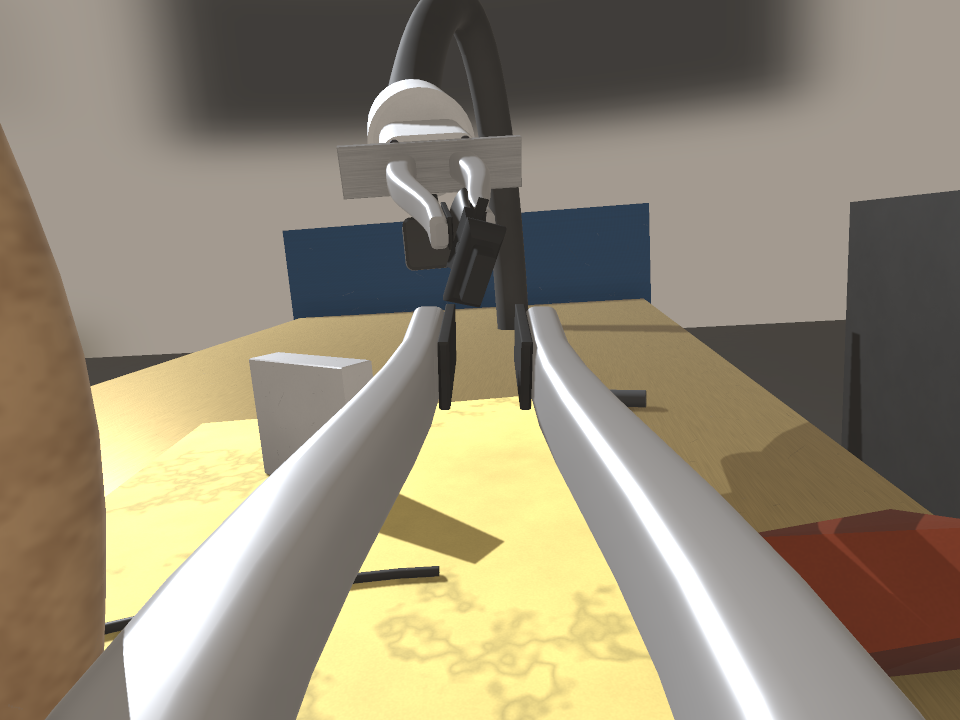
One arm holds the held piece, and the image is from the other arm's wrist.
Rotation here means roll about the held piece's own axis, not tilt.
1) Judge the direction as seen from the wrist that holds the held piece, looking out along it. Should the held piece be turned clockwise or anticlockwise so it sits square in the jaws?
Clockwise
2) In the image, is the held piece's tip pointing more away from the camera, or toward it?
Toward
